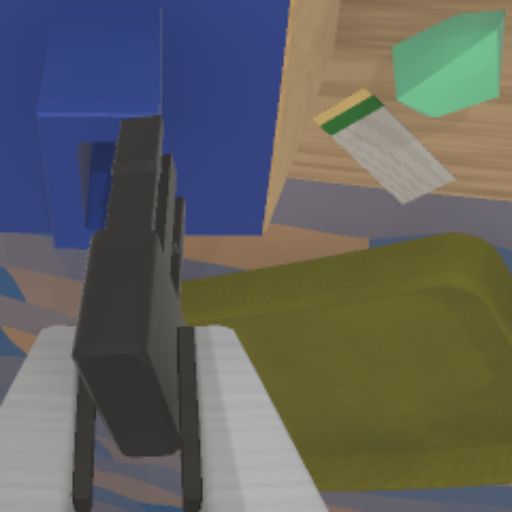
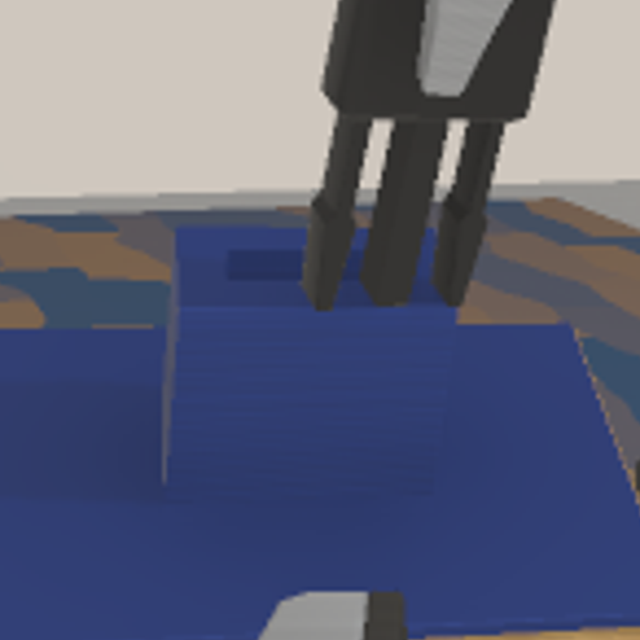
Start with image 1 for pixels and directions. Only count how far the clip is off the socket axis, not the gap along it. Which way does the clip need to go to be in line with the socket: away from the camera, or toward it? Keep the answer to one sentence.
It needs to go away from the camera.
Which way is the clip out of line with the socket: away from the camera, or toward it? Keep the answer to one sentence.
It is out of line toward the camera.
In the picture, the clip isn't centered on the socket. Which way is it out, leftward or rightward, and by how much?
Rightward, 9.6 mm
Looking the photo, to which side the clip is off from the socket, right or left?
Right
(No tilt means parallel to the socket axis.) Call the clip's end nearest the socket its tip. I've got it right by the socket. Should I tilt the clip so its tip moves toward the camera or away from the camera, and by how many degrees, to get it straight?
Tip toward the camera, 6°
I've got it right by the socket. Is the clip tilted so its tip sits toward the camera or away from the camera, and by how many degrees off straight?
Tip away from the camera, 6°
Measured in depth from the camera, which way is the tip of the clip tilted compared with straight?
Away from the camera
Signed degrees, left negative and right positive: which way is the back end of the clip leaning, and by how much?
-3°
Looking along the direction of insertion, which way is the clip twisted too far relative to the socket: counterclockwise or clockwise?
counterclockwise
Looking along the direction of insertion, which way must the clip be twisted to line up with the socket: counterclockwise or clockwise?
clockwise
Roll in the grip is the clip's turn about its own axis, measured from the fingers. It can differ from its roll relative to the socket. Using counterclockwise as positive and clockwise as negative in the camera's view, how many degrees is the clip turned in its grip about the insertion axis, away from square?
+13°
